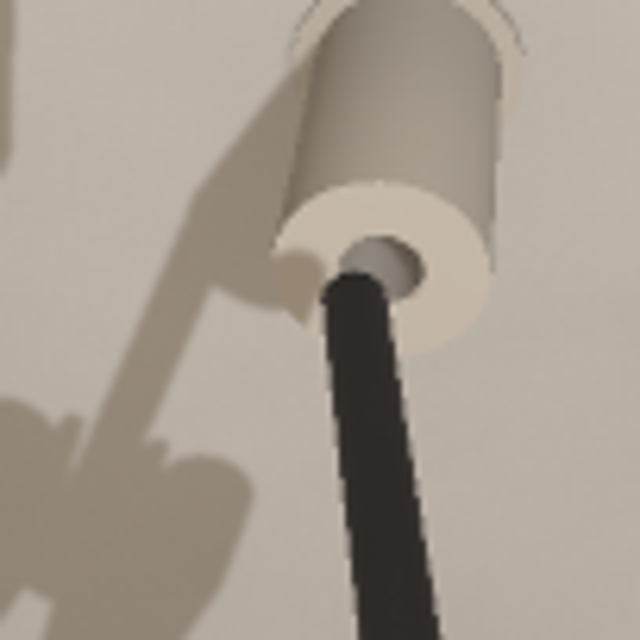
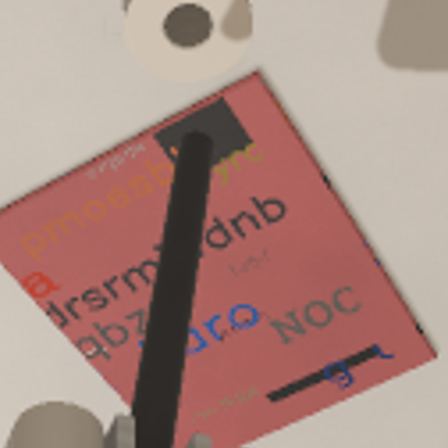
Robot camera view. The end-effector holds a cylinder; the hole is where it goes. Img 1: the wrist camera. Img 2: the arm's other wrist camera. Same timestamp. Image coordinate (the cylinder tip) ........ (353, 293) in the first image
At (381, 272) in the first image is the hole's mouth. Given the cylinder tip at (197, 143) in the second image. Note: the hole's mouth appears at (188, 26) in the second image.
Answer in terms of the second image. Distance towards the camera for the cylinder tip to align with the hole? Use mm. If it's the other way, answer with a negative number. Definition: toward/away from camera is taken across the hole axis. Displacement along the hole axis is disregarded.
+8.4

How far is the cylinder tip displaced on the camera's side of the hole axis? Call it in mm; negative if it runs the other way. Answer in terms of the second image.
-8.4

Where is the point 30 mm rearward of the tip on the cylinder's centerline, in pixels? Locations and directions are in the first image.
(391, 576)

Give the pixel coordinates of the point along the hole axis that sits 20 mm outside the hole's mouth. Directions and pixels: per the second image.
(199, 108)

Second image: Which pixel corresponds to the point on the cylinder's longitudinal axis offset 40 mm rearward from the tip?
(161, 369)

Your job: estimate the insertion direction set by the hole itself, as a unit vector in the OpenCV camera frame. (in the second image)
[-0.03, -0.64, 0.76]

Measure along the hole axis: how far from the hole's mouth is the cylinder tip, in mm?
14.8 mm

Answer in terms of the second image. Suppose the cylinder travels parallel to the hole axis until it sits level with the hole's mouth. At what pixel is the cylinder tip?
(189, 82)

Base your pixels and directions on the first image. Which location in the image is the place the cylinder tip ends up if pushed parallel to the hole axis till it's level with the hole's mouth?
(370, 181)

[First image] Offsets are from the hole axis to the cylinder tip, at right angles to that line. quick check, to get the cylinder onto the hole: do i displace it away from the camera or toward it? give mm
away from the camera, 8.2 mm

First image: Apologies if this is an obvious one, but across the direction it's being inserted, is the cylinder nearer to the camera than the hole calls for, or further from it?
nearer

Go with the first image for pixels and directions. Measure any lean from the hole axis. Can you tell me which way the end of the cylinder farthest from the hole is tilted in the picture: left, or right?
Right

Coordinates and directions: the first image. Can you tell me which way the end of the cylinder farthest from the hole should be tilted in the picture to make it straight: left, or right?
Left
